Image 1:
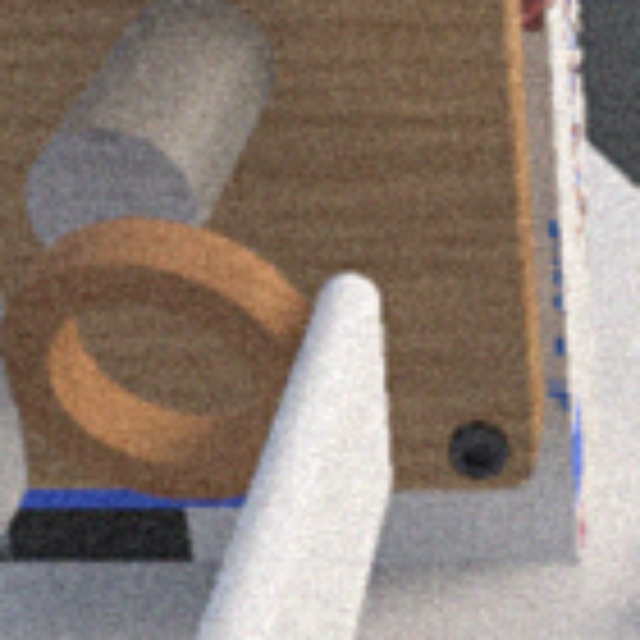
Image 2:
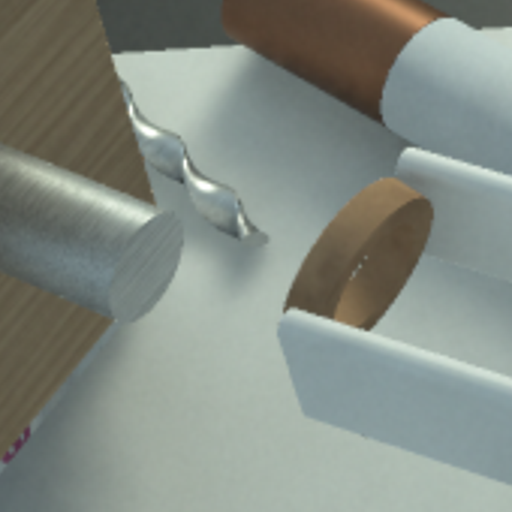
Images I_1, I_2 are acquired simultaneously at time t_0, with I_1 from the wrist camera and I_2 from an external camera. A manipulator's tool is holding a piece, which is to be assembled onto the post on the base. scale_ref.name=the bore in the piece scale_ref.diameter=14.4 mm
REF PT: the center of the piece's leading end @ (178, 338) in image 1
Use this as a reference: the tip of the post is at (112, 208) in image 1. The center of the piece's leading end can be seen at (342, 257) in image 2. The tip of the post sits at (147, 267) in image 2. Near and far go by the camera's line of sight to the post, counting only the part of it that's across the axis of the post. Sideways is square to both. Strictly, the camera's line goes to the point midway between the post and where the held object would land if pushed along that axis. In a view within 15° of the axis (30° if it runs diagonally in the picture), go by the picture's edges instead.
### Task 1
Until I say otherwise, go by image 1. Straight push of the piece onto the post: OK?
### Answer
Not yet. Tilt the piece's back end 12 deg towards the camera, pivoting on its leading end. Move the piece 8.5 mm left and 5.9 mm away from the camera. Then slide it straight on.
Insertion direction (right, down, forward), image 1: [0.04, -0.47, 0.88]
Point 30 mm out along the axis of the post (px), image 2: (361, 356)
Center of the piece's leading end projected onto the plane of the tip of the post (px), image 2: (200, 199)
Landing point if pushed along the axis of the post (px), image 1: (244, 201)
